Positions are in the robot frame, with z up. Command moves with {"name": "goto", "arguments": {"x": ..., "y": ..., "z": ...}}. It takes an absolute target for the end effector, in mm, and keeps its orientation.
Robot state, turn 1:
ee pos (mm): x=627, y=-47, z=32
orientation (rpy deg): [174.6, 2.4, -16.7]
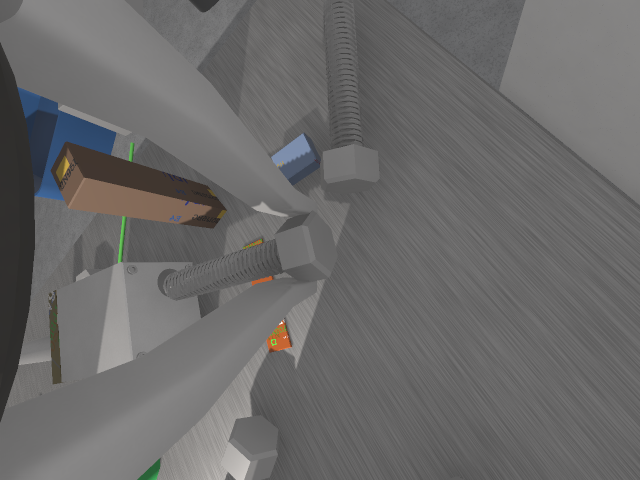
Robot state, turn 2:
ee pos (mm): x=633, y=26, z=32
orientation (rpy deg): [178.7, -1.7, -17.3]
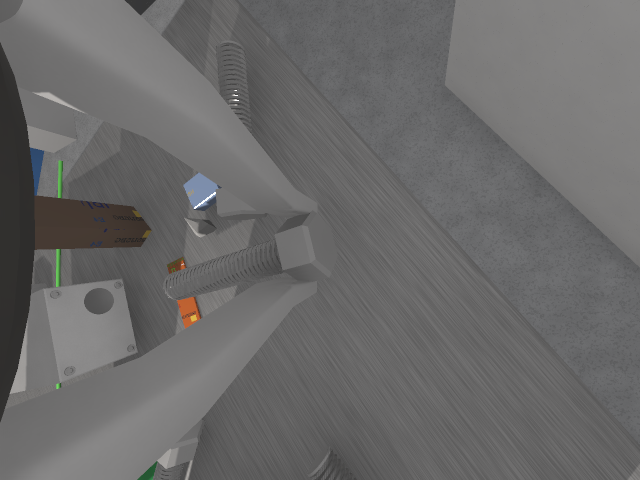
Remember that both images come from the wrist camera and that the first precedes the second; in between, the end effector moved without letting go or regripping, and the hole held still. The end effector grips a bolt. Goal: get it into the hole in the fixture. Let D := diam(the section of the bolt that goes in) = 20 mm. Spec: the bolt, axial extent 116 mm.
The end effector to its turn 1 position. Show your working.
Now at x=633, y=26, z=32
Move by x=-6, y=-73, z=0
x: 633 - 6 = 627
y: 26 - 73 = -47
z: 32 + 0 = 32
Answer: {"name": "goto", "arguments": {"x": 627, "y": -47, "z": 32}}

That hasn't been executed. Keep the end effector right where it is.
{"name": "goto", "arguments": {"x": 633, "y": 26, "z": 32}}
